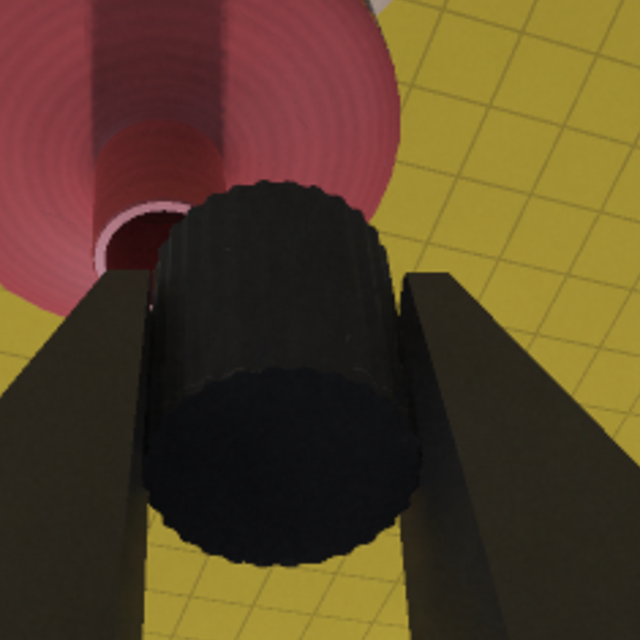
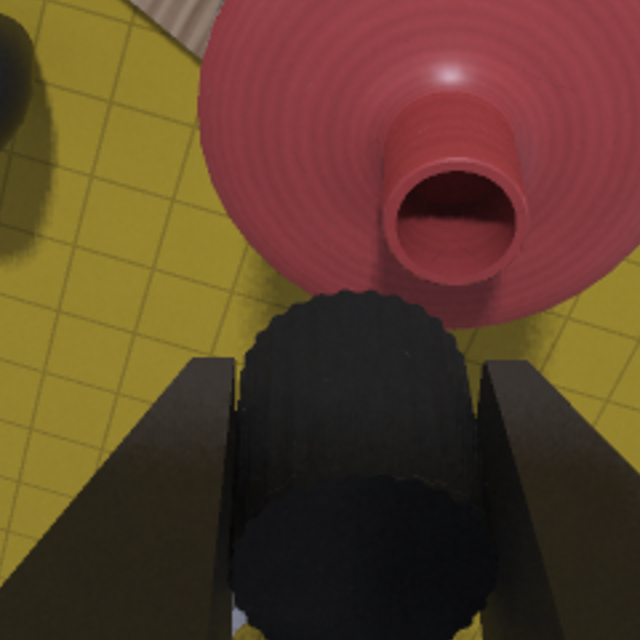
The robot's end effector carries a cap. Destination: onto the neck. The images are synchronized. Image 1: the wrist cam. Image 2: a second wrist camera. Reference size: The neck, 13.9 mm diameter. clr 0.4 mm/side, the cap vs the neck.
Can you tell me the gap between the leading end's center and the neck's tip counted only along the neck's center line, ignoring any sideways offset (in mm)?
15.1
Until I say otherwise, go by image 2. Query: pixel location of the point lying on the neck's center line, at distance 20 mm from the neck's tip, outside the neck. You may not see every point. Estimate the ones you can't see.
(465, 344)
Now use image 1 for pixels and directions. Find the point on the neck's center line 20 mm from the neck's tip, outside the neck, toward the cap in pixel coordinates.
(169, 394)
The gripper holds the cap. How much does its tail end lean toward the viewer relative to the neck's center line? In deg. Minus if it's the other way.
1
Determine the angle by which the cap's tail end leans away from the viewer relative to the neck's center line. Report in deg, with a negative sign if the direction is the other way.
-1
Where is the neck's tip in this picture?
(162, 259)
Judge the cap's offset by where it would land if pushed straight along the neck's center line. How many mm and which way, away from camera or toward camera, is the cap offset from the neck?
7.3 mm toward the camera.
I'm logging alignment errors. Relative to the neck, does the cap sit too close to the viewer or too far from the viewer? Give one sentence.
It sits too close to the viewer.
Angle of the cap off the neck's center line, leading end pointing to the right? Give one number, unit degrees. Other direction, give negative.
3
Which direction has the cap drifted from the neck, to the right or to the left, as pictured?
It has drifted to the right.
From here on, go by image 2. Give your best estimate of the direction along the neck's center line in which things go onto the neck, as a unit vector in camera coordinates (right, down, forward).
[0.07, -0.53, 0.84]
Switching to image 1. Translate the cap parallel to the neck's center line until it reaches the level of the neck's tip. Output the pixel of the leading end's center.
(257, 186)
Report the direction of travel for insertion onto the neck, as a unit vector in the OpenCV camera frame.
[-0.05, -0.54, 0.84]
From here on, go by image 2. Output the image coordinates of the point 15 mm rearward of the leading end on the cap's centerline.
(359, 499)
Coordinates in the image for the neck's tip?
(456, 224)
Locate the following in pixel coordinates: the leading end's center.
(353, 385)
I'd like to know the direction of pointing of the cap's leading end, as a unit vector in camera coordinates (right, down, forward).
[0.01, -0.54, 0.84]
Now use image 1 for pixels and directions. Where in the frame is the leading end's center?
(272, 280)
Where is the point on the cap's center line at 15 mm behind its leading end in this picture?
(278, 395)
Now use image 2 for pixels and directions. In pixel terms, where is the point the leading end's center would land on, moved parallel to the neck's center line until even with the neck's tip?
(358, 294)
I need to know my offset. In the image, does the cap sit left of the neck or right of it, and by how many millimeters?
Left of it, 9.5 mm
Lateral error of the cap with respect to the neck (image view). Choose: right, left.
Left
